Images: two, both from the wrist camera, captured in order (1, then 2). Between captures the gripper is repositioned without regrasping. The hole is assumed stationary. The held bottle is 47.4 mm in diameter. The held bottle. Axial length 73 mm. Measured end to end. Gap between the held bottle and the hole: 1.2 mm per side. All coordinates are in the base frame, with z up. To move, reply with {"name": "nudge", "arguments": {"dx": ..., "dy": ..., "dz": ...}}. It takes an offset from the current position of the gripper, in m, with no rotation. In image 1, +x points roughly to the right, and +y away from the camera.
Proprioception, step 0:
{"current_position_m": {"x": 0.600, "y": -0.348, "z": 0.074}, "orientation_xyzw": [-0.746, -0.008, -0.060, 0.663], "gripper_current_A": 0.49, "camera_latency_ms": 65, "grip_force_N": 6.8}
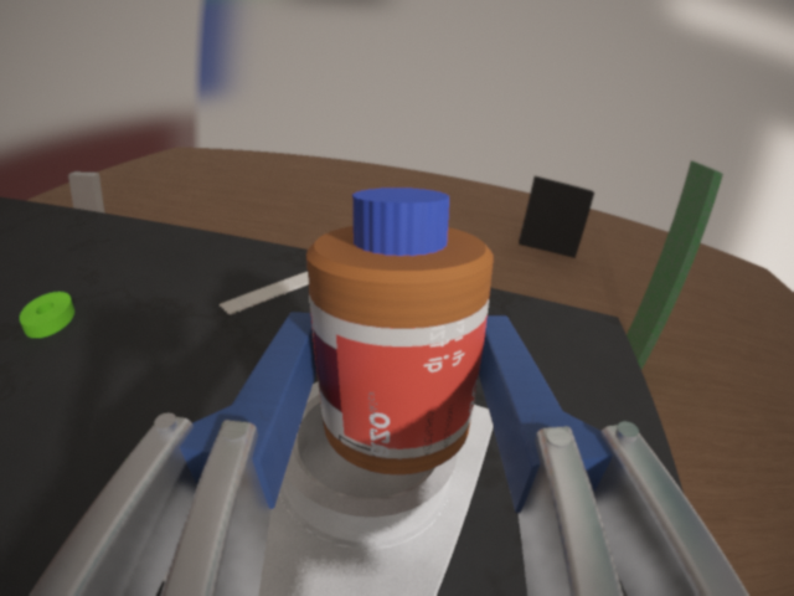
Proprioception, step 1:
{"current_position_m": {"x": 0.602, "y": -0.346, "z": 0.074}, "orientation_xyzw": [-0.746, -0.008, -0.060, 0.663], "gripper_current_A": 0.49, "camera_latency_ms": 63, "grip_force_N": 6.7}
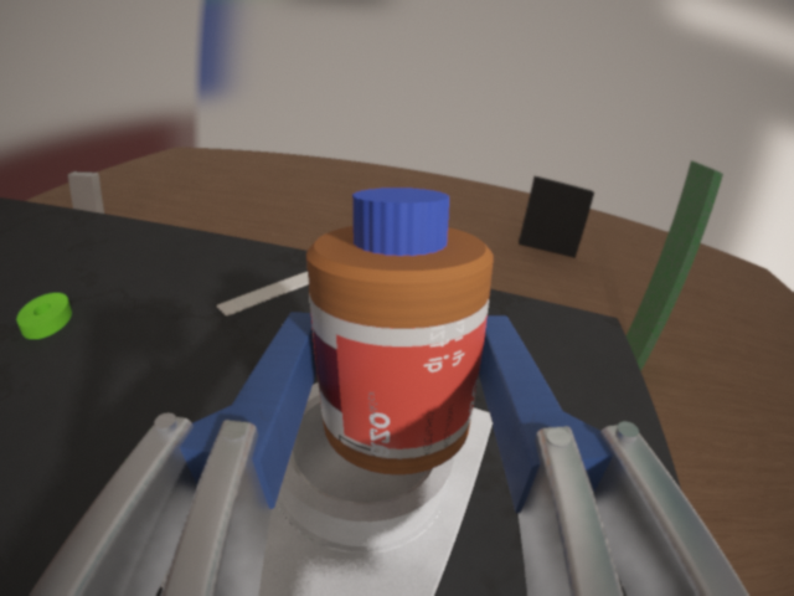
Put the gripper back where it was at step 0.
{"name": "nudge", "arguments": {"dx": -0.002, "dy": -0.002, "dz": 0.000}}

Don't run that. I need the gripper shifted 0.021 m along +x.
{"name": "nudge", "arguments": {"dx": 0.021, "dy": 0.000, "dz": 0.000}}
